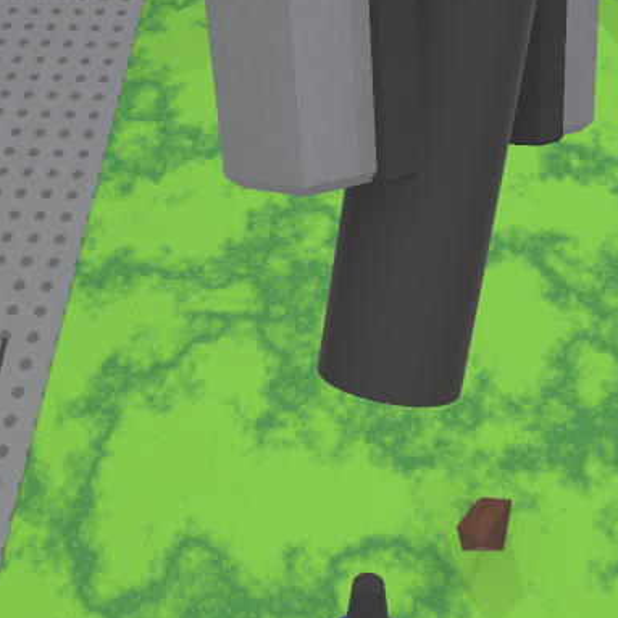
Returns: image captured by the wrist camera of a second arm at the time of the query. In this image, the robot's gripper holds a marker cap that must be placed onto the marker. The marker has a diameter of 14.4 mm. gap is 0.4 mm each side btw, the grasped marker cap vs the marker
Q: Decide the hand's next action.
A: Tilt the marker cap's back end 7.6 degrees left and 10.7 degrees to the near side, pivoting on its leading end. Move the marker cap 2 mm left and 2 mm to the near side. Then guide it straight on.

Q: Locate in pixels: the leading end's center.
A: (388, 381)

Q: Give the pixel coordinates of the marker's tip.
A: (368, 583)

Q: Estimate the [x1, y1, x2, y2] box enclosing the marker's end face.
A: [352, 572, 384, 595]

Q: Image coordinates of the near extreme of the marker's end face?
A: (368, 595)

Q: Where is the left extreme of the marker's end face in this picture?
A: (352, 582)

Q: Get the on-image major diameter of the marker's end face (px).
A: 32 px

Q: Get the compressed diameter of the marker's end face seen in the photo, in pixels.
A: 23 px

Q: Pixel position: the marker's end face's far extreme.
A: (368, 572)

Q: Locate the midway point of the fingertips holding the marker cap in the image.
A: (433, 155)

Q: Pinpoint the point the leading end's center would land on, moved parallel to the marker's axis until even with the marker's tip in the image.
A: (381, 571)
